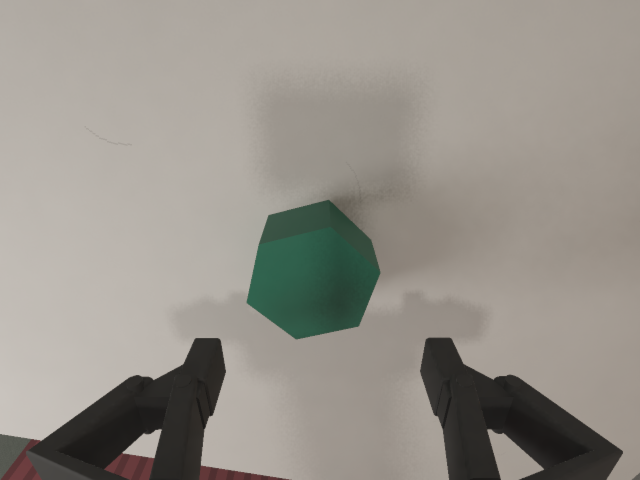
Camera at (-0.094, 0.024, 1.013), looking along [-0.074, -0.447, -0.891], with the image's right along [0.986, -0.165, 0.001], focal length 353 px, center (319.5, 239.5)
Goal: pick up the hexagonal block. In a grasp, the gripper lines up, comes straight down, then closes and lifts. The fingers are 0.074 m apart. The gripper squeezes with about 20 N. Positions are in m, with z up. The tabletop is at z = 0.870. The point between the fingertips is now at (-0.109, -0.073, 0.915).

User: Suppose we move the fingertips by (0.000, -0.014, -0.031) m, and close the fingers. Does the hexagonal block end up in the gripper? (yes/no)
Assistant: no

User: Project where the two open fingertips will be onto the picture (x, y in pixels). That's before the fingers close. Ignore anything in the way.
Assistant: (247, 327) and (405, 327)

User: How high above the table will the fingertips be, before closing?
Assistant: 0.014 m

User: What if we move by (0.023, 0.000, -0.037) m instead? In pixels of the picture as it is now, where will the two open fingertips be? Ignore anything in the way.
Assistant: (292, 289) and (452, 289)

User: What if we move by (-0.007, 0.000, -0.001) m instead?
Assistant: (205, 355) and (401, 354)

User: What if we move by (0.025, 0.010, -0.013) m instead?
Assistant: (286, 302) and (477, 302)

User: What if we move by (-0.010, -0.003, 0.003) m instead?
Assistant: (198, 370) and (397, 369)

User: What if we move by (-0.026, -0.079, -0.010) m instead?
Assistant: (223, 462) and (370, 462)
